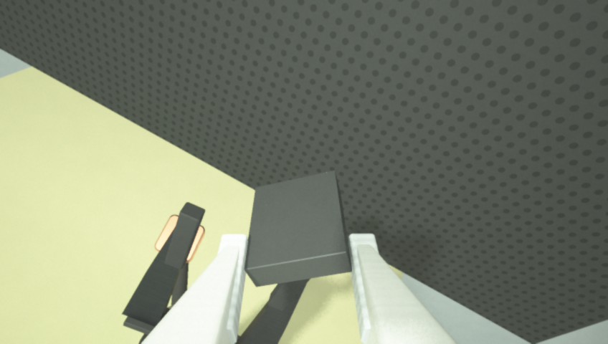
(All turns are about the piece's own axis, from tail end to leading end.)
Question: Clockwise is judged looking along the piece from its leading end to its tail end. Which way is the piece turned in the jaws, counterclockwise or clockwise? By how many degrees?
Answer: clockwise, 16°
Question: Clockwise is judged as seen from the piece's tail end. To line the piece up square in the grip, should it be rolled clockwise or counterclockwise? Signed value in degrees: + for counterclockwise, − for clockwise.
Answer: -16
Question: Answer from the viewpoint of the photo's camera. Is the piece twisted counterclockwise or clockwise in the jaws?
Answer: counterclockwise
